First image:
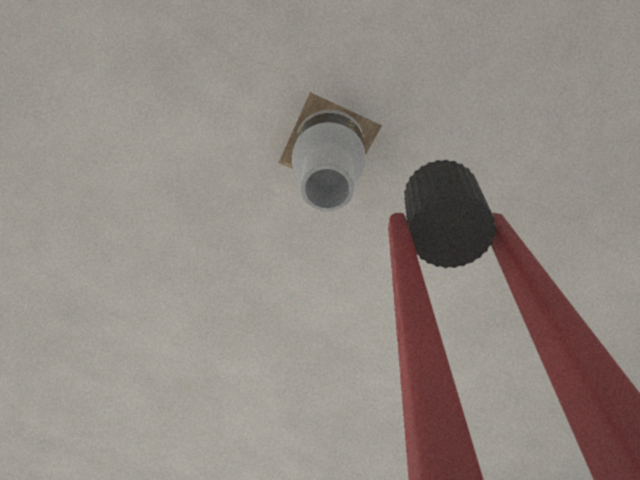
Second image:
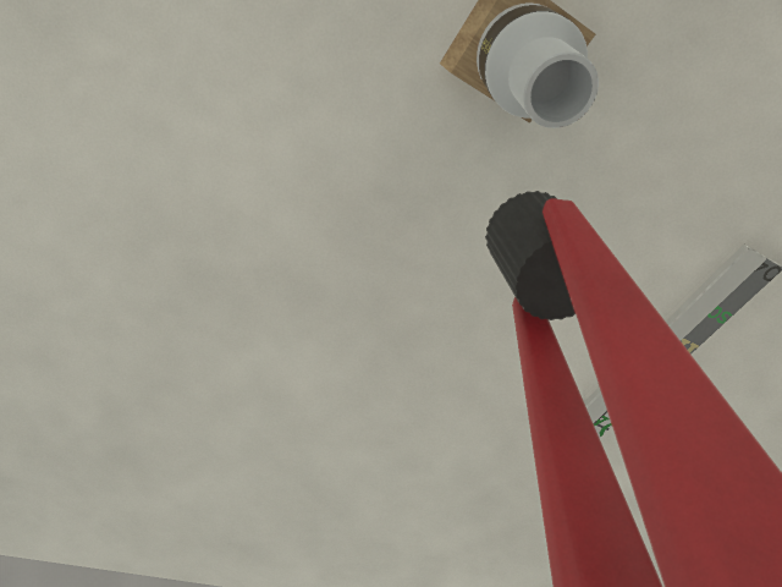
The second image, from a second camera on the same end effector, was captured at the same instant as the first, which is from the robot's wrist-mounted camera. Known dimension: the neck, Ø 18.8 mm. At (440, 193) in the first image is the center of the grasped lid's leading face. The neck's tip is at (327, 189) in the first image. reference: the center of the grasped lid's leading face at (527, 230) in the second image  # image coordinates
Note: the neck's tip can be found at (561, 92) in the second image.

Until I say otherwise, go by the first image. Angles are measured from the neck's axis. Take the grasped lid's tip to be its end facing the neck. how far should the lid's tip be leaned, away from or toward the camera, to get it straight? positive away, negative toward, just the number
-5°

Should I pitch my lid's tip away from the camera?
No.

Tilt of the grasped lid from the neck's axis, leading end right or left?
right

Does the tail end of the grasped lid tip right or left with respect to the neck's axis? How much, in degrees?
3° left
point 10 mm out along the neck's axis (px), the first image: (326, 203)
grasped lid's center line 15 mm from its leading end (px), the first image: (446, 214)
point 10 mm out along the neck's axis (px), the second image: (574, 104)
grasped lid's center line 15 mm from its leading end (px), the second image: (546, 256)
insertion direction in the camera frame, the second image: [-0.05, -0.57, 0.82]
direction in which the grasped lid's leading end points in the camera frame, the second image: [-0.13, -0.52, 0.85]
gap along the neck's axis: 2.7 mm
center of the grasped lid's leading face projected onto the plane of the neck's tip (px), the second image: (524, 226)
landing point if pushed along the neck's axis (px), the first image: (439, 189)

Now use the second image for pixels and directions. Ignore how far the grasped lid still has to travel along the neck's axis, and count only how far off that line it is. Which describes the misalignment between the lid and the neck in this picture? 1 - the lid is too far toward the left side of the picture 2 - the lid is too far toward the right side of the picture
1

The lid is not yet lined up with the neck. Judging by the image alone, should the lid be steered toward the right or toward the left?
Toward the right
